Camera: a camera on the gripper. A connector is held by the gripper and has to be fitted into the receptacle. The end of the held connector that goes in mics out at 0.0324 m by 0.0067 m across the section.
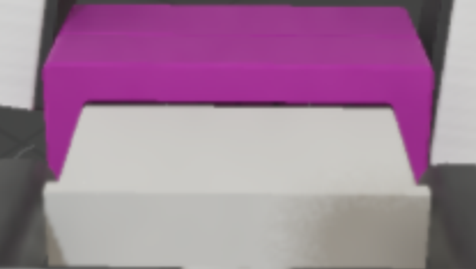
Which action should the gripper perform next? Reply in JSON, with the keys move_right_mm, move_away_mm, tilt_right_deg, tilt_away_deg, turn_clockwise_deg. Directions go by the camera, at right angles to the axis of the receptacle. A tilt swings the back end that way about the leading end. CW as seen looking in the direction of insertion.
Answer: {"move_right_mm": 0.0, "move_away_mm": 0.0, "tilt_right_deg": 0, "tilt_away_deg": 0, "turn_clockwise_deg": 0}
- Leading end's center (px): (237, 136)
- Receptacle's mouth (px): (237, 133)
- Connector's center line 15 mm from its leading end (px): (237, 192)
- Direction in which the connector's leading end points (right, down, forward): [0.00, -0.42, 0.91]
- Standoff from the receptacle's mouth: 1.2 mm
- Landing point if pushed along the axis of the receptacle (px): (237, 133)
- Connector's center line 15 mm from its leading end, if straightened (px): (237, 192)
